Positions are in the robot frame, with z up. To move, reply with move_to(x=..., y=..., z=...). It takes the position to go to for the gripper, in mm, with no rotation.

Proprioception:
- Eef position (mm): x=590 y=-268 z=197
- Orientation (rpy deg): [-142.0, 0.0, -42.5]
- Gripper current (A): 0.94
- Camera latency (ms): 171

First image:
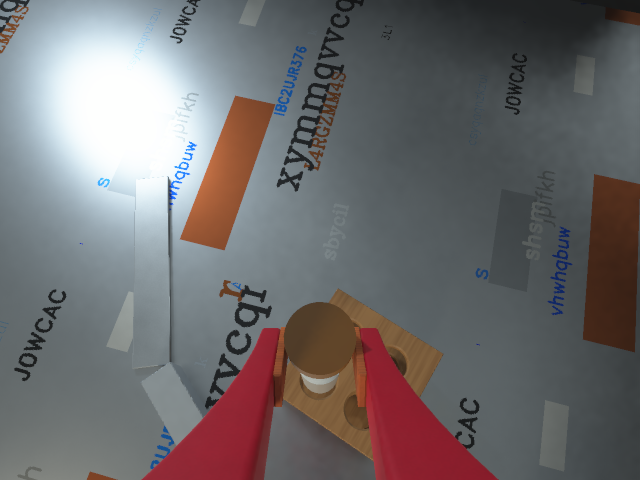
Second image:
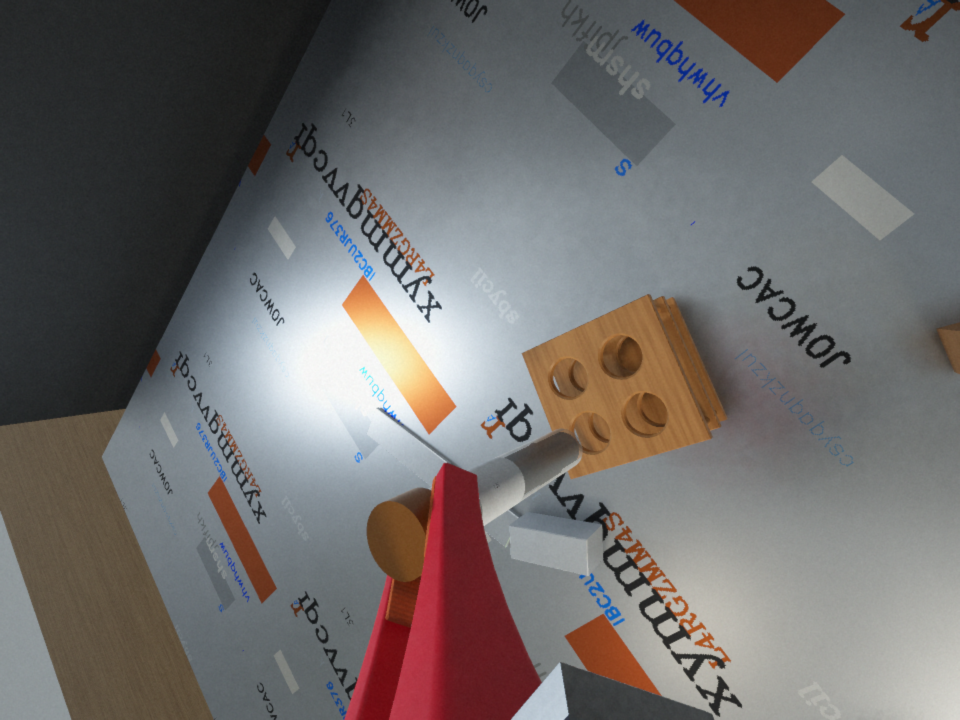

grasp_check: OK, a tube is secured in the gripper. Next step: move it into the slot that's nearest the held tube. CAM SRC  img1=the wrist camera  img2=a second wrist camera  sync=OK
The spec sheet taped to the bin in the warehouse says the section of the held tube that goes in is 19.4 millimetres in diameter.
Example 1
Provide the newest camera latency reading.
171 ms
